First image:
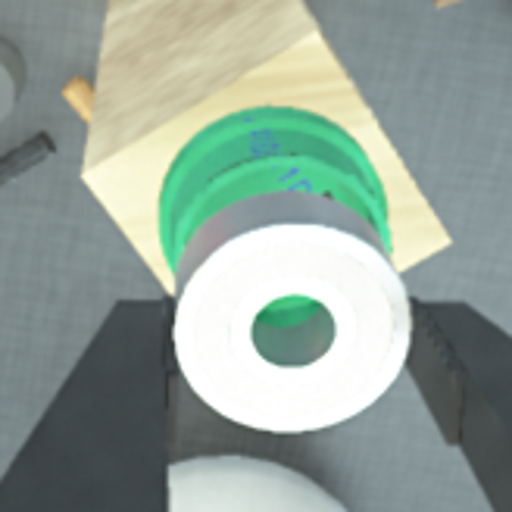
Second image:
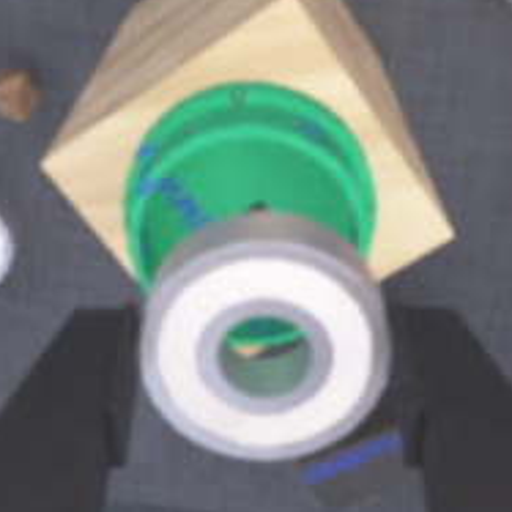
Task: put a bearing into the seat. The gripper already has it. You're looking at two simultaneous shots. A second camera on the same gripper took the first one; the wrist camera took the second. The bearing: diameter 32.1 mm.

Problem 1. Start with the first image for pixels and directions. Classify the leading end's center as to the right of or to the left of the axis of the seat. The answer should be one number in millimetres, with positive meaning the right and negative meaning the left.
-1.1
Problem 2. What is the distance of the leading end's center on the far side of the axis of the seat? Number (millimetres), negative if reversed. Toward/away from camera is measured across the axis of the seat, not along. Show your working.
The first image: leading end at (283, 291), seat at (282, 258)
The second image: leading end at (264, 320), seat at (248, 242)
Let g be the gap along the axis, d the offset away from the first image's camera, and s the offset to the right in the first image
s ≈ -1.1 mm
In the first image it looks 4.5 mm out along the axis: 0.53 g + 0.85 d + 0.01 s = 4.5
In the second image it looks 10.4 mm out along the axis: 0.42 g - 0.87 d + 0.28 s = 10.4
Solving: g = 15.9 mm, d = -4.6 mm
=> -4.6
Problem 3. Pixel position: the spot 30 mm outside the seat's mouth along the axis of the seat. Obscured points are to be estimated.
(313, 379)
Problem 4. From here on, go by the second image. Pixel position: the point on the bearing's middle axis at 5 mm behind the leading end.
(264, 338)
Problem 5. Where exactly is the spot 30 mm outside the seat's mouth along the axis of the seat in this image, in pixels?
(245, 346)
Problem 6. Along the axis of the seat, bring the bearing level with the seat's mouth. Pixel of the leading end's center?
(264, 268)
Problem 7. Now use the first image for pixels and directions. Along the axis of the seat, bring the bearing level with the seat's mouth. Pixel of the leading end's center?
(269, 234)
